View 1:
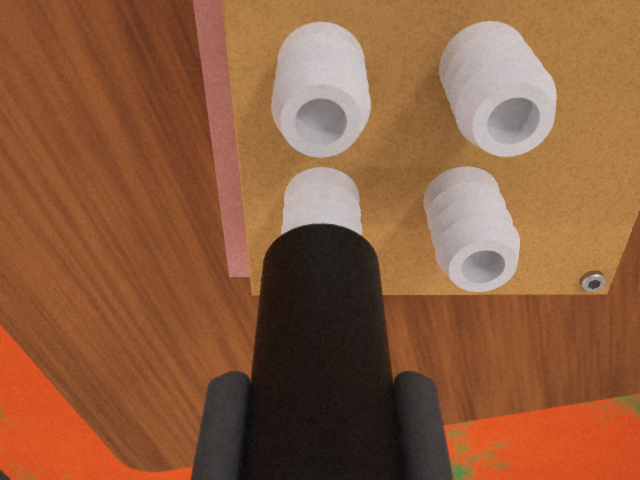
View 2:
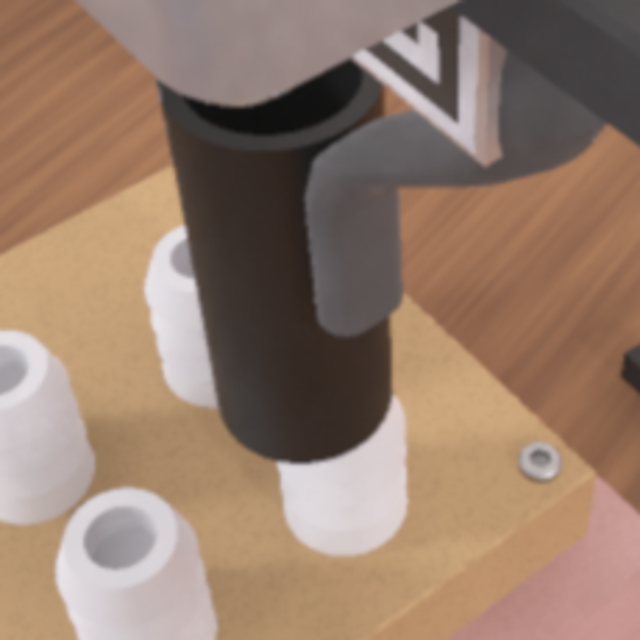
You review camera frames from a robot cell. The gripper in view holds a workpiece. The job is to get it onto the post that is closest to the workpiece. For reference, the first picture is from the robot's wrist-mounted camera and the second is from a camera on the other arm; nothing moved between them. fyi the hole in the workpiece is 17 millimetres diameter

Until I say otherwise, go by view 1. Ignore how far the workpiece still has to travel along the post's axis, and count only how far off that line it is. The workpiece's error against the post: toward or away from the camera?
Toward

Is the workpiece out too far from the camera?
No

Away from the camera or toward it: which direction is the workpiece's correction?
Away from the camera.
